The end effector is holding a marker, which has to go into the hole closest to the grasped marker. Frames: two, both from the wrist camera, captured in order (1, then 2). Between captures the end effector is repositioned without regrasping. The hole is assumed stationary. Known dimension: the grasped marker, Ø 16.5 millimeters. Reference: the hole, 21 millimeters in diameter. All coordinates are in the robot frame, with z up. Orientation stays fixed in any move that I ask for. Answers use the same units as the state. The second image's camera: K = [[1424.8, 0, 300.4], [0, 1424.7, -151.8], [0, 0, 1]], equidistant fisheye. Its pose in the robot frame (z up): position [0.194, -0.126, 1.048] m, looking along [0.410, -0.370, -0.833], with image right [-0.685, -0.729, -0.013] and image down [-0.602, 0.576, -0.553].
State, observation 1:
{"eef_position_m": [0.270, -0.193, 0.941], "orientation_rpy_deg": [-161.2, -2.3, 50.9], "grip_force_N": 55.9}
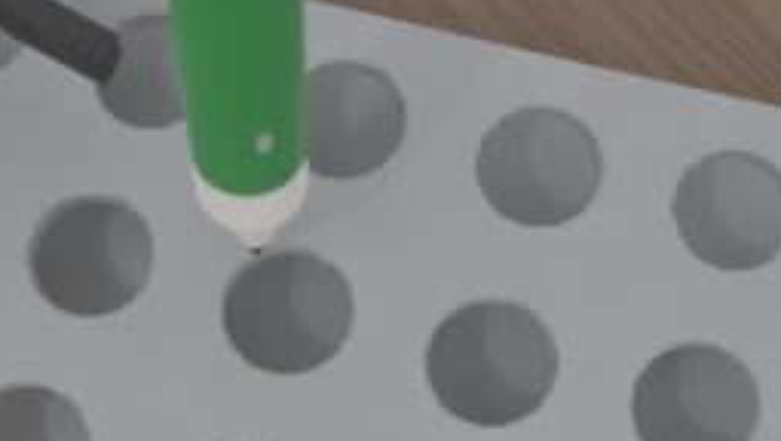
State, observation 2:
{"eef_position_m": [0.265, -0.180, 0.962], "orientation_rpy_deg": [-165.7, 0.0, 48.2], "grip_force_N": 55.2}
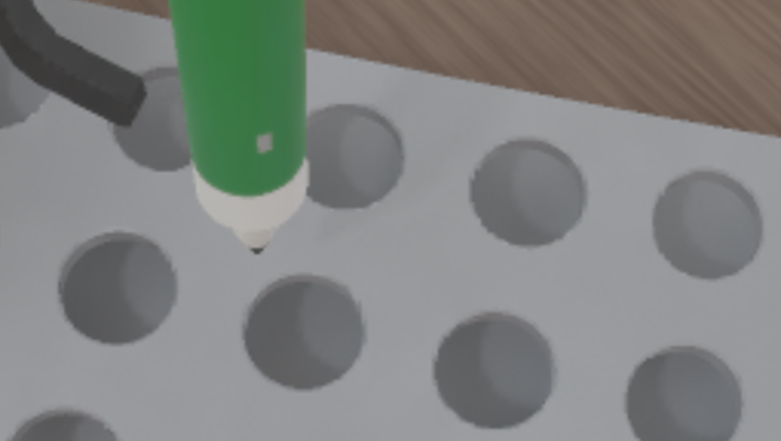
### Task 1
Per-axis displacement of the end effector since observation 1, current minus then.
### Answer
[-0.005, 0.013, 0.021]
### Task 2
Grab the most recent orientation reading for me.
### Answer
[-165.7, 0.0, 48.2]
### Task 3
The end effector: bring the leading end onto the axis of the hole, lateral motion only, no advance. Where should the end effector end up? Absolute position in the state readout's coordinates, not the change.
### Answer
[0.254, -0.180, 0.962]
